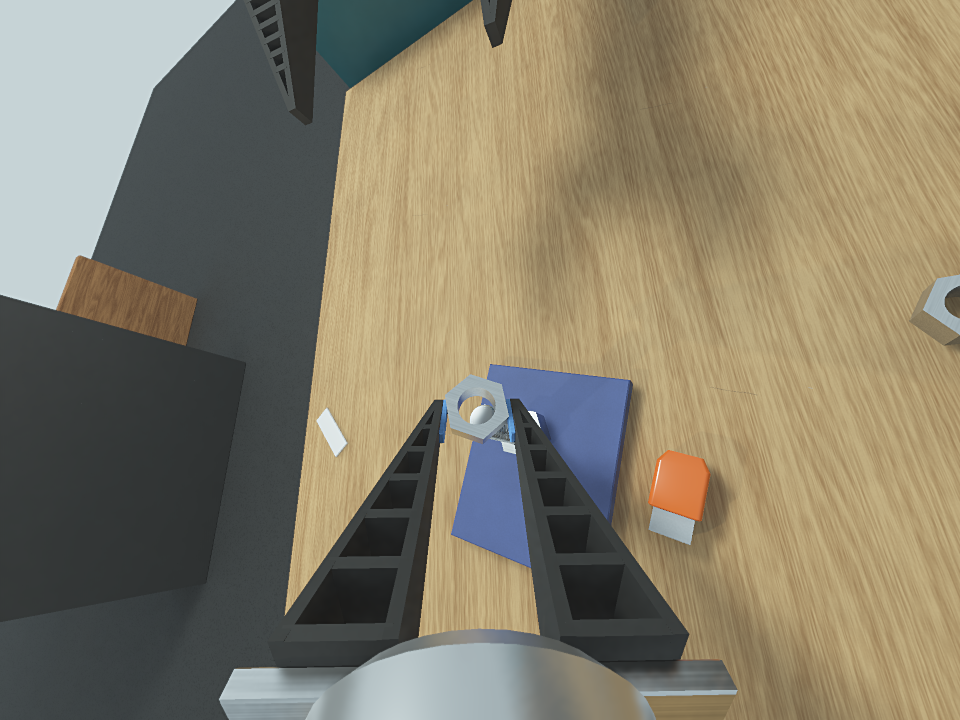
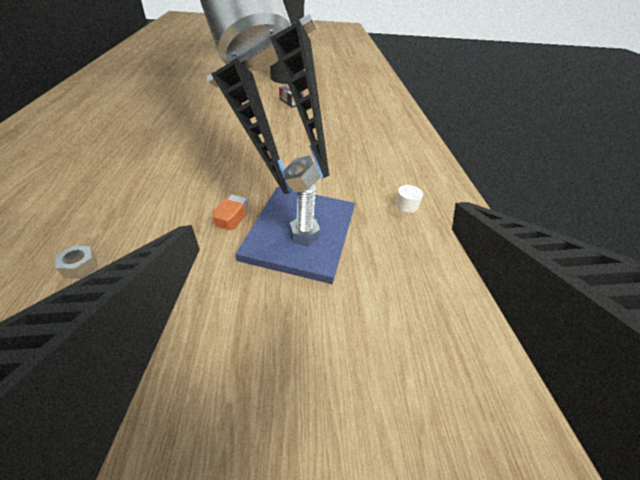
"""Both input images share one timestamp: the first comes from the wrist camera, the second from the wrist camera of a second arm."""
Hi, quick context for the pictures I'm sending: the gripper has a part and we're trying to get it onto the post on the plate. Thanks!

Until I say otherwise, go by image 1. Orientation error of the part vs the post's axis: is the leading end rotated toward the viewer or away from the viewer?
Away

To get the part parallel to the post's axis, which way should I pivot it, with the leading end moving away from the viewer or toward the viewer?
Toward

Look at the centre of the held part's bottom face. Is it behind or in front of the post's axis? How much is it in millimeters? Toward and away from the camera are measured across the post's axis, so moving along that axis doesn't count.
0.3 mm in front

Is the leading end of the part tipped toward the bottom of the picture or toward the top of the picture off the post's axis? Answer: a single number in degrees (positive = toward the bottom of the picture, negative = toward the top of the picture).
12.7

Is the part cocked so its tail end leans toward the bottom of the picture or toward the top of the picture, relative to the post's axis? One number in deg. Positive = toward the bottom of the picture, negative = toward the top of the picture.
-12.7
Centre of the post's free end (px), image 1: [482, 420]
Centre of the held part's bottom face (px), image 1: [476, 413]
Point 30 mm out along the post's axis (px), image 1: [447, 409]
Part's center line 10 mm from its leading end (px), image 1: [476, 407]
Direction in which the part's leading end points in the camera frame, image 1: [0.00, 0.37, 0.93]
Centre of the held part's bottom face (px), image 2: [305, 180]
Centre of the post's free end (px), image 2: [306, 186]
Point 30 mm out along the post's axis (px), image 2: [308, 154]
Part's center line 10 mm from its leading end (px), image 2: [300, 170]
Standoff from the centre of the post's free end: 7.6 mm
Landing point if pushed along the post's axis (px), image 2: [305, 187]
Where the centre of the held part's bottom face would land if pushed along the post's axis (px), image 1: [484, 415]
